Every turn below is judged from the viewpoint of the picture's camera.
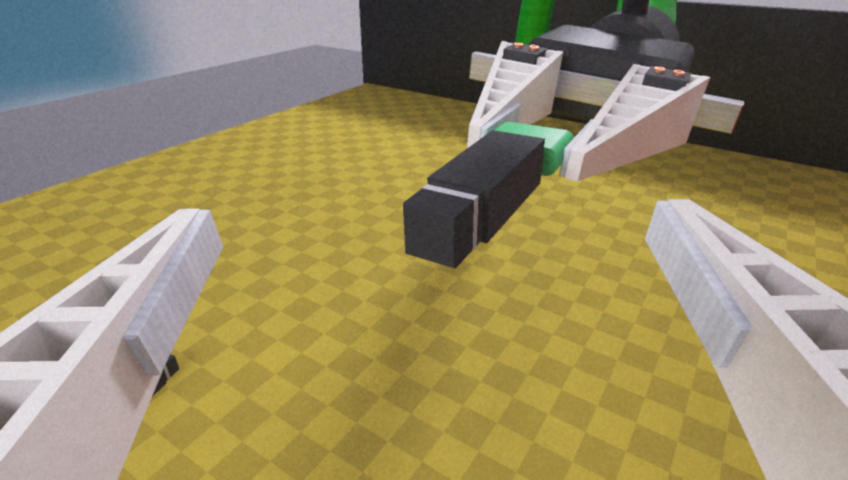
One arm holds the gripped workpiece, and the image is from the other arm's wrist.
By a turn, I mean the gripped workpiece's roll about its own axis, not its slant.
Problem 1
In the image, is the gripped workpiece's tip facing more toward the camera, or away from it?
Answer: Toward
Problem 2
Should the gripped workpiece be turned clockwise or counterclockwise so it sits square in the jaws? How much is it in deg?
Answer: 5° clockwise
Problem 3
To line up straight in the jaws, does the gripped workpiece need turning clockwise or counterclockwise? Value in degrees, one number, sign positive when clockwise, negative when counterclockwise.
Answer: +5
